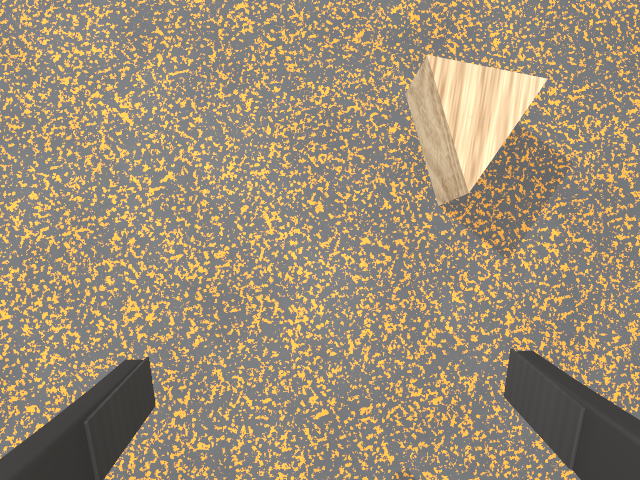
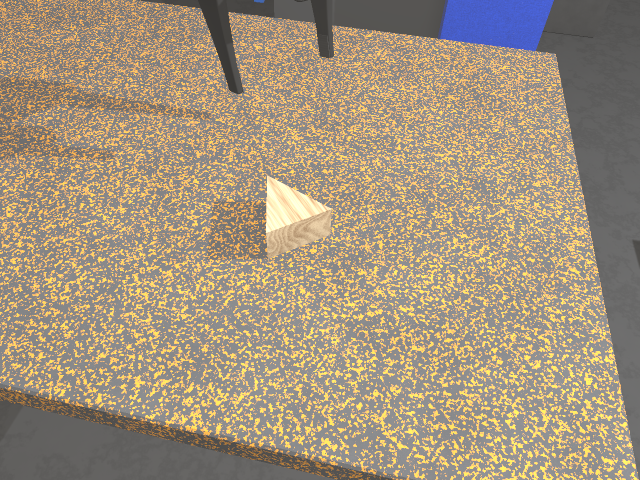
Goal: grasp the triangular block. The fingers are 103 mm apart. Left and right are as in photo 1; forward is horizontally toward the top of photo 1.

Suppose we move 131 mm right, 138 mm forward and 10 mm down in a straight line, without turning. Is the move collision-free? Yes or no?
Yes
